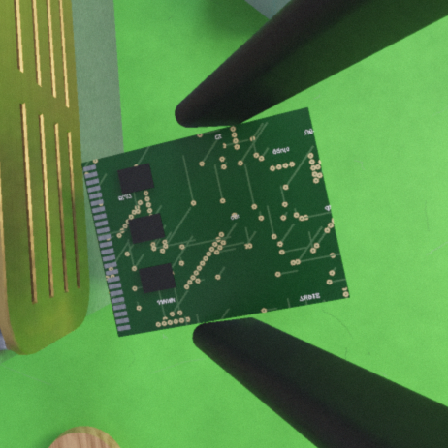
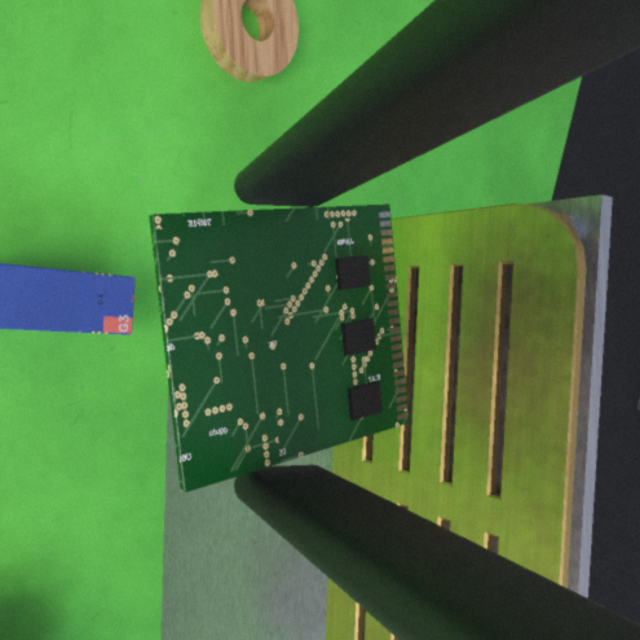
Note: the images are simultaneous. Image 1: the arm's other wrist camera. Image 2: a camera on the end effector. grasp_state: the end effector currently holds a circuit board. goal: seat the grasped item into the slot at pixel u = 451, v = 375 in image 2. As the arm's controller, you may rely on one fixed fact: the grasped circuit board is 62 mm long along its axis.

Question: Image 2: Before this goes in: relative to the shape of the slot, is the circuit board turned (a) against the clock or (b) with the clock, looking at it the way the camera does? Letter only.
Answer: a
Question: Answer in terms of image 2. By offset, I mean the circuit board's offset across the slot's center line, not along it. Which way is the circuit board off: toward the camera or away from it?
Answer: Away from the camera, 4.5 mm.
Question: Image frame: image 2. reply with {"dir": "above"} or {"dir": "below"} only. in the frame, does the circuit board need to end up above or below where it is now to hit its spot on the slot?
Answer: {"dir": "below"}
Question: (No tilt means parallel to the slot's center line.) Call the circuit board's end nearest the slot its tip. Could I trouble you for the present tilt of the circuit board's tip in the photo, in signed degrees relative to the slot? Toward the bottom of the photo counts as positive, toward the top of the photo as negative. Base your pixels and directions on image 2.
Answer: -8°
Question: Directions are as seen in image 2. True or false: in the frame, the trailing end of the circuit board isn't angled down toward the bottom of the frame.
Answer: False
